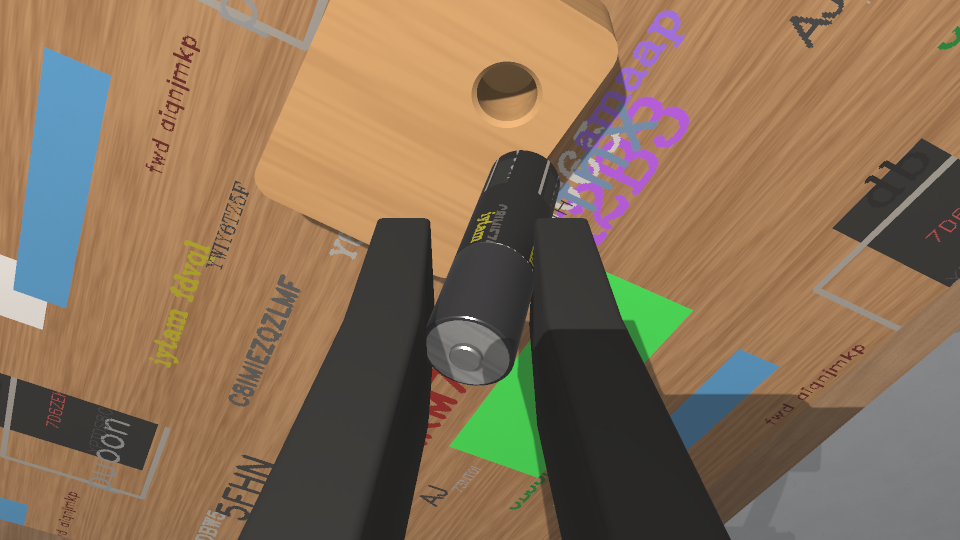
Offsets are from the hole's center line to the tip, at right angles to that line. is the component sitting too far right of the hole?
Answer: yes
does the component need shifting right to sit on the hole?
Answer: no
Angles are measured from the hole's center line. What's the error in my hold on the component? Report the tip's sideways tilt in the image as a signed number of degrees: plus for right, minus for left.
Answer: 10°
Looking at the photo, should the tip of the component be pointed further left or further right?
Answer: It should be pointed further left.
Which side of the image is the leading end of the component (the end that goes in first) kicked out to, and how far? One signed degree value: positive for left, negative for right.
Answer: -10°
